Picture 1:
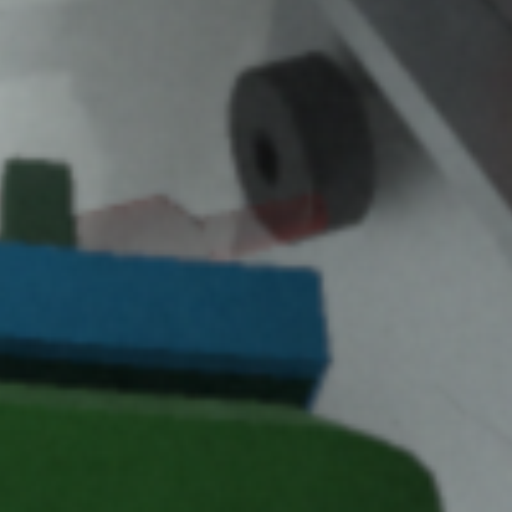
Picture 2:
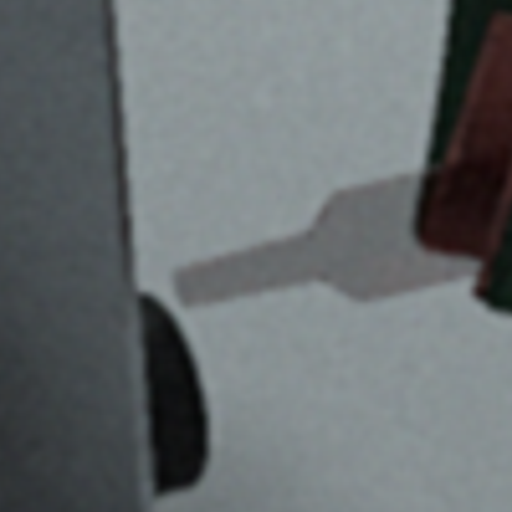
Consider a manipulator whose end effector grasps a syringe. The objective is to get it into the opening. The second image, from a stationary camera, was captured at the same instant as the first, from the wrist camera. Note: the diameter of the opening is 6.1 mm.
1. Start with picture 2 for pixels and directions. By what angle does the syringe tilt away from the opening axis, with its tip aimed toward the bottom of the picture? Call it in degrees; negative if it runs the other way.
0

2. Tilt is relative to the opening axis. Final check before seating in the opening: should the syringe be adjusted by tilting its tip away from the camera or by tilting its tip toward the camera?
It should be adjusted by tilting its tip 5° toward the camera.

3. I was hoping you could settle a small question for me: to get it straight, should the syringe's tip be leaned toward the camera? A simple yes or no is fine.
Yes

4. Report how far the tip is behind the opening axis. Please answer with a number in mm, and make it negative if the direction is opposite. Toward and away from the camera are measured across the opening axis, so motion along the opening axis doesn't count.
-8.0

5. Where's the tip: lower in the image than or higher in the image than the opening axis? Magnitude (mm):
8.4 mm higher

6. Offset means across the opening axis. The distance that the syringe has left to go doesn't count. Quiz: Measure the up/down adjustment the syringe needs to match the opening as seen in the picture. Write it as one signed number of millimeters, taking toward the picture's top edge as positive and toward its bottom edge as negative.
-8.4 mm
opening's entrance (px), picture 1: x=265, y=157
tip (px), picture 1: x=318, y=212
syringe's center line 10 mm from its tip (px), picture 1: x=226, y=236
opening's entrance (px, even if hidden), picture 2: x=169, y=389
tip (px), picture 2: x=179, y=288
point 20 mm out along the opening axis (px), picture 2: x=372, y=338
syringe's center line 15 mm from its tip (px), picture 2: x=339, y=249
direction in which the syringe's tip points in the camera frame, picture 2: [-0.96, 0.23, -0.16]
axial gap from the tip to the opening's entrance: 0.3 mm
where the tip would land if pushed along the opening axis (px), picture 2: x=176, y=289
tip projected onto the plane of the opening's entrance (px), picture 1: x=321, y=211
